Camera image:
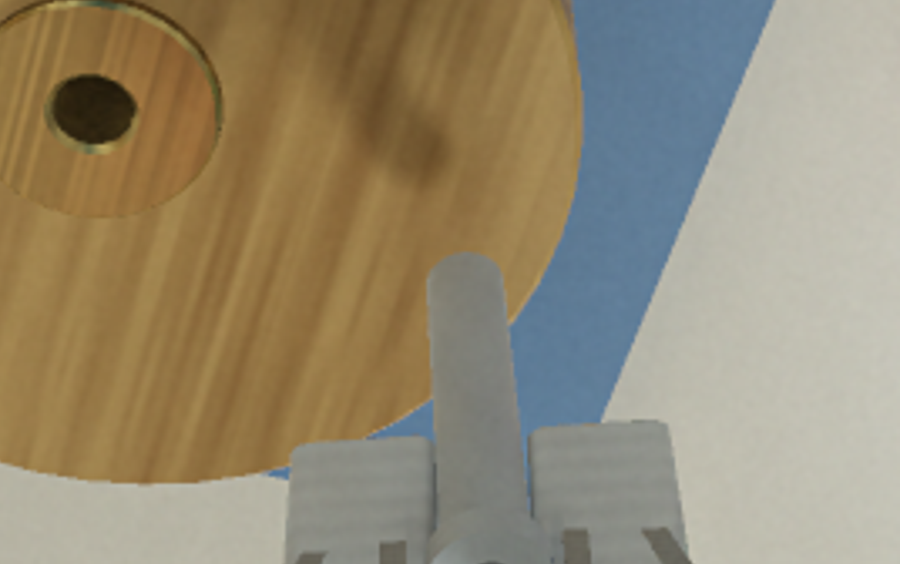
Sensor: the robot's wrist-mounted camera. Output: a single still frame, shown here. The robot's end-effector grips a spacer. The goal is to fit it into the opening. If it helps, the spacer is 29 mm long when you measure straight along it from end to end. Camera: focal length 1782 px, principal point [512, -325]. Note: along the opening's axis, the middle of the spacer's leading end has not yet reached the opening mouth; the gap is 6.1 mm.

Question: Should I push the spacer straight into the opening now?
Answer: Not yet. Swing the spacer's rear end 3.2° left, pivoting on its tip. Shift the spacer 31.8 mm left and 7.0 mm toward the camera. Then slide it straight in.
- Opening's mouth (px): [91, 114]
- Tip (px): [464, 284]
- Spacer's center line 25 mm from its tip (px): [485, 531]
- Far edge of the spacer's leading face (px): [458, 315]
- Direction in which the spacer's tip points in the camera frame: [-0.08, -0.35, 0.93]
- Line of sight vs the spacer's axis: 39.4°
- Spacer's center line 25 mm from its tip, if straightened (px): [465, 531]
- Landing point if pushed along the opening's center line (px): [464, 235]
